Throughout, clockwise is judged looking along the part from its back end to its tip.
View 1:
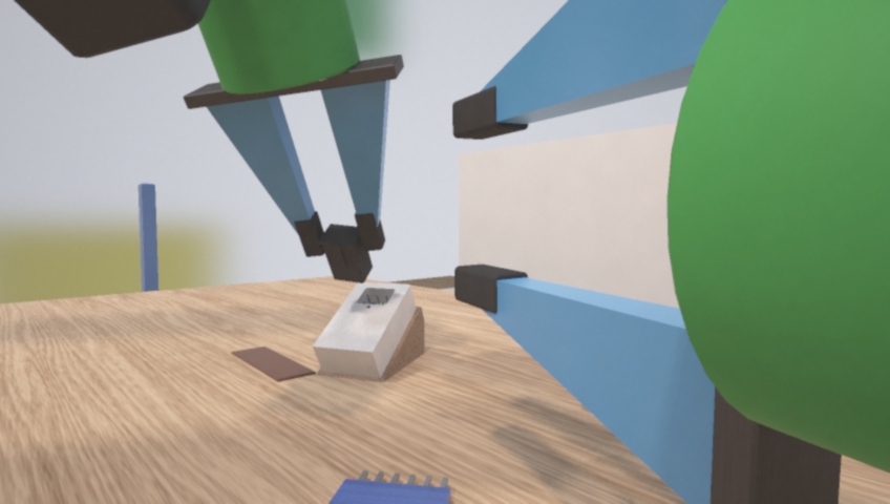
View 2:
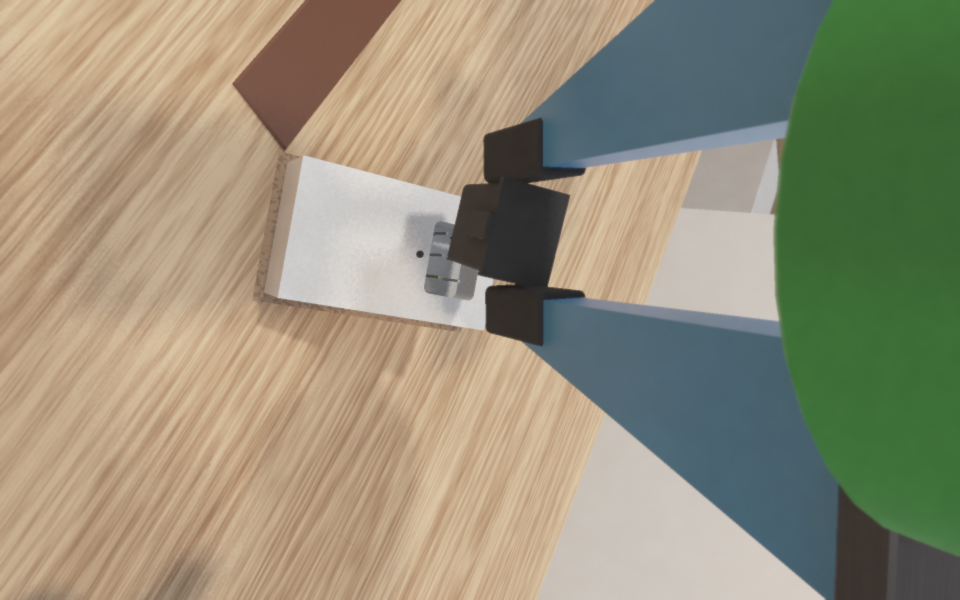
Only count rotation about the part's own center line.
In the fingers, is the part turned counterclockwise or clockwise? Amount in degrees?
Clockwise, 14 deg

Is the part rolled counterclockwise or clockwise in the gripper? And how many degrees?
Clockwise, 14 deg
